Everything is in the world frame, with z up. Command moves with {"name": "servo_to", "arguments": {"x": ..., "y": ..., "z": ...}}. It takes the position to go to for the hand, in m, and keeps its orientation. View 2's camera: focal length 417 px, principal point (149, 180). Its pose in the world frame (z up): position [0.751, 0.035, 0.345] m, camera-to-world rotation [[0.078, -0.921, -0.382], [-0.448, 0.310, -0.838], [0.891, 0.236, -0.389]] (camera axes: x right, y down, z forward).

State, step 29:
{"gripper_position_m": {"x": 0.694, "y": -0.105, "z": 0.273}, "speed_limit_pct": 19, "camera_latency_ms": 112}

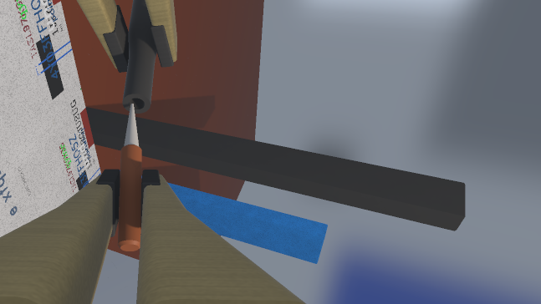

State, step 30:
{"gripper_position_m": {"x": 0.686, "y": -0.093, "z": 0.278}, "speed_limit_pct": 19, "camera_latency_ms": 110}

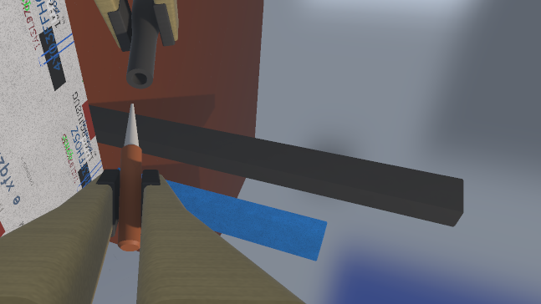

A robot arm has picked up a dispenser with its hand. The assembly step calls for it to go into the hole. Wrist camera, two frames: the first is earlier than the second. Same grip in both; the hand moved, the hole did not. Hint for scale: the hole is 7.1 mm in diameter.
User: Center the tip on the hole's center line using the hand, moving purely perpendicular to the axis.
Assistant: {"name": "servo_to", "arguments": {"x": 0.686, "y": -0.094, "z": 0.280}}
